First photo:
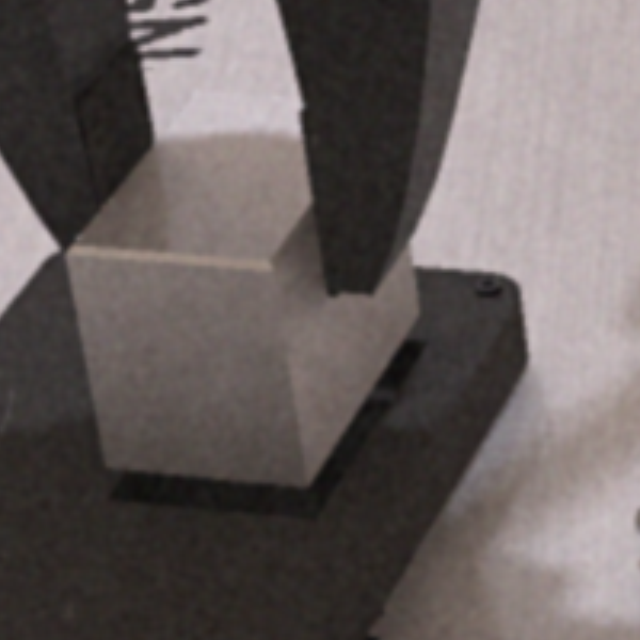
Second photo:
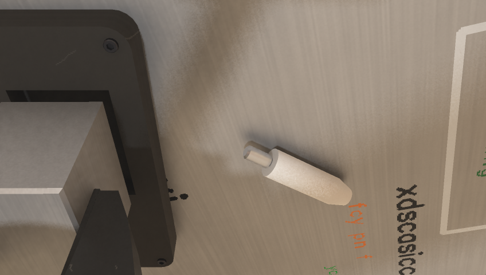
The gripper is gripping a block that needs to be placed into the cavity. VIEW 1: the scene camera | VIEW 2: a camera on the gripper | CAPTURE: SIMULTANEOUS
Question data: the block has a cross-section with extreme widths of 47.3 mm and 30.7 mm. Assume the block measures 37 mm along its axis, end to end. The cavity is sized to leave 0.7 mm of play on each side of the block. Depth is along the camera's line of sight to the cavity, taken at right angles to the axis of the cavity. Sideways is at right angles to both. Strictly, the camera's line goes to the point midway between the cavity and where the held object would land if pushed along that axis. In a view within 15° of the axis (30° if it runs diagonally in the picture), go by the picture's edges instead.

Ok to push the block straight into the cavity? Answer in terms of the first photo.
Yes. It's lined up and straight, so guide it straight in.

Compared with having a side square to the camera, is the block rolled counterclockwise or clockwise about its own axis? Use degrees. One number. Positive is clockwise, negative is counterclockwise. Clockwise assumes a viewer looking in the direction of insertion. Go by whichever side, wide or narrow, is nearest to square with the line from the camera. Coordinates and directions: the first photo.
+26
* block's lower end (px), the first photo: (268, 394)
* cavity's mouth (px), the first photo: (272, 418)
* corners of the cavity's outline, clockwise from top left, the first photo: (231, 324), (429, 340), (315, 519), (105, 500)
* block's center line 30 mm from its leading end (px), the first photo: (238, 215)
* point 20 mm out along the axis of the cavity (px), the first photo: (252, 301)
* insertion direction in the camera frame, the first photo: [0.06, 0.83, 0.55]
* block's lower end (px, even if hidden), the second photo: (74, 156)
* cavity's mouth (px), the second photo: (78, 148)
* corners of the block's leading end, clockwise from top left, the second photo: (6, 102), (101, 102), (128, 200), (52, 200)
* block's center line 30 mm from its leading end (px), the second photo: (40, 229)
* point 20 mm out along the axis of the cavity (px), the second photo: (57, 191)
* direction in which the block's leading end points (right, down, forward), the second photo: [0.00, -0.64, 0.77]
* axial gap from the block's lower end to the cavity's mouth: 4.3 mm
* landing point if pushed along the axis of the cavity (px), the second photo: (78, 148)
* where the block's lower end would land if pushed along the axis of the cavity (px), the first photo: (272, 418)
